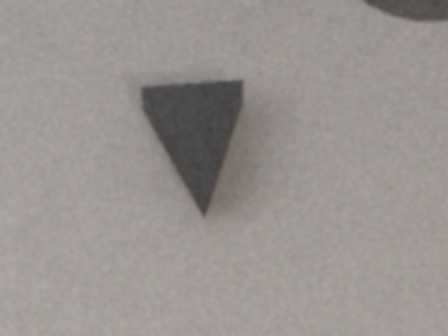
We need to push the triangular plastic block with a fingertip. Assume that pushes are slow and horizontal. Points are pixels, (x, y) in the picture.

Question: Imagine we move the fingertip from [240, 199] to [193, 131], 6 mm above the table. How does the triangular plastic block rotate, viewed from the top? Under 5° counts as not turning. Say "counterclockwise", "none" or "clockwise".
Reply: clockwise
